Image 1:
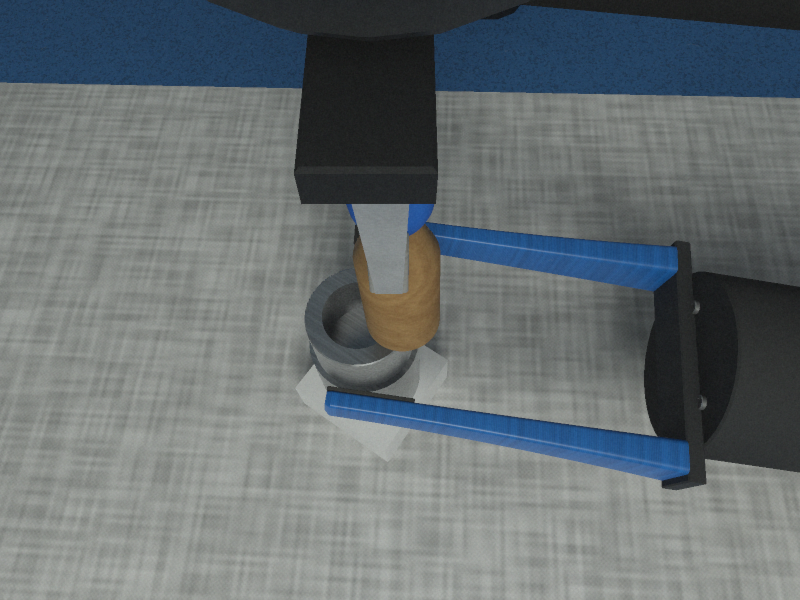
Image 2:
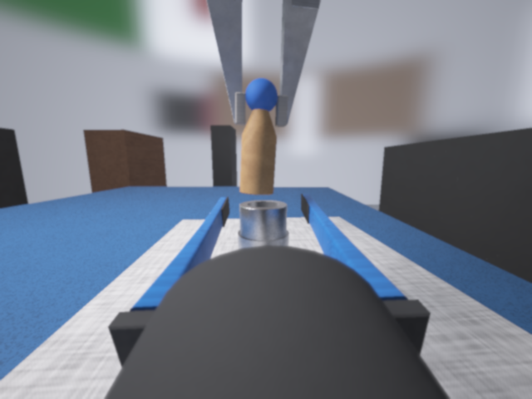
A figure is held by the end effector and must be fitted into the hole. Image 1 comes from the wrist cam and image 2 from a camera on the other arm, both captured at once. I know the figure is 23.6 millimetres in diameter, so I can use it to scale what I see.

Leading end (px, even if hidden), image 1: (403, 318)
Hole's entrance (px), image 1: (358, 314)
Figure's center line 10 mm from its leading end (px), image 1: (401, 303)
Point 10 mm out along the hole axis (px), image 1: (355, 302)
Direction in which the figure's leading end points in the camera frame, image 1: [0.05, 0.49, 0.87]
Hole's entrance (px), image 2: (263, 204)
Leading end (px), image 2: (256, 192)
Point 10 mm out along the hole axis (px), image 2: (263, 191)
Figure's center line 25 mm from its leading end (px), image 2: (258, 156)
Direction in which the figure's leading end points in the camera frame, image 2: [-0.06, 0.99, 0.15]
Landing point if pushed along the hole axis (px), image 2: (256, 208)
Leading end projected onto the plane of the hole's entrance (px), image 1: (404, 331)
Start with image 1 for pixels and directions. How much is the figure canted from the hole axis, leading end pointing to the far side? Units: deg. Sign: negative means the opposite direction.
-4
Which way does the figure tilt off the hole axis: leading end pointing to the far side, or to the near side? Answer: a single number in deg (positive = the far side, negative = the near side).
-4
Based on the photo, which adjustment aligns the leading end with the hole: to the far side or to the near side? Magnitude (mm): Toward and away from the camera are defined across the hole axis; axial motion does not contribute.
9.0 mm to the far side
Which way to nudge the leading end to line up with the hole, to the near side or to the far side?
Far side
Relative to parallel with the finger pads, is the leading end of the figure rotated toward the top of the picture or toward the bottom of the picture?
Down
